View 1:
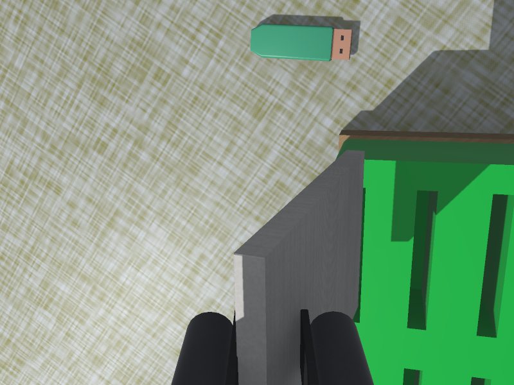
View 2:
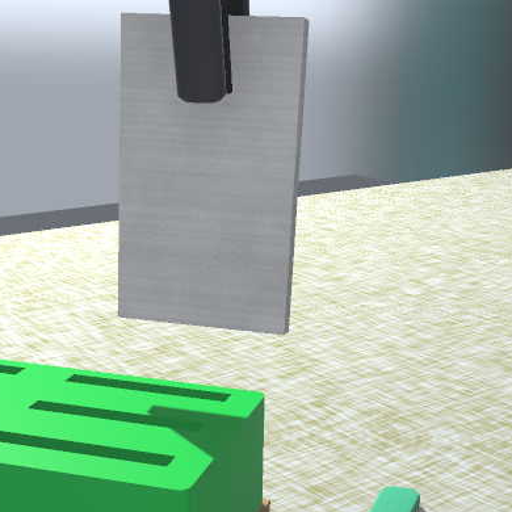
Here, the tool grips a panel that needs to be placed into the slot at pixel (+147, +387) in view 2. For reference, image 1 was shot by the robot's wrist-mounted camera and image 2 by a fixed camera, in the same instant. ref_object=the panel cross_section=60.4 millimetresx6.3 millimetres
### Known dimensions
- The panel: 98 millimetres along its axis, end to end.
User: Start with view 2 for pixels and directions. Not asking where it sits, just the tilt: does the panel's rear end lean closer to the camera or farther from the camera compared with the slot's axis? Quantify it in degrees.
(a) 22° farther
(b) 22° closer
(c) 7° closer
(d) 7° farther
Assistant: d

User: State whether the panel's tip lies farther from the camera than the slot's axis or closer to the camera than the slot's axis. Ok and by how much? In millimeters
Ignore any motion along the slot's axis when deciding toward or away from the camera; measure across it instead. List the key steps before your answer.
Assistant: View 2: tip at (202, 324), slot at (147, 387)
View 1: tip at (352, 231), slot at (353, 257)
Let g be the gap along the axis, d the offset away from view 2's camera, and s the offset to the right in view 2
s ≈ 19.9 mm
In view 2 it looks 21.2 mm out along the axis: 0.93 g + 0.36 d - 0.01 s = 21.2
In view 1 it looks -1.7 mm across the axis (right is positive): -0.88 d - 0.47 s = -1.7
Solving: g = 26.4 mm, d = -8.7 mm
Final answer: closer, 8.7 mm
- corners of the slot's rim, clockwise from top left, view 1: (346, 186), (365, 187), (359, 322), (341, 320)
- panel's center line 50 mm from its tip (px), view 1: (316, 290)
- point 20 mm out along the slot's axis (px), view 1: (349, 277)
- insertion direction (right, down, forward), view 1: [0.24, -0.28, 0.93]
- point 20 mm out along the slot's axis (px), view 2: (145, 334)
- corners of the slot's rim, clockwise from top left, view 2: (64, 381), (74, 374), (231, 394), (224, 401)
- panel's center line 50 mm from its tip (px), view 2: (207, 174)
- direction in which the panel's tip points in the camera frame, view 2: [-0.06, 0.95, 0.31]
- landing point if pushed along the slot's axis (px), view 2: (202, 395)
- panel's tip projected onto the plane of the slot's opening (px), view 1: (357, 209)
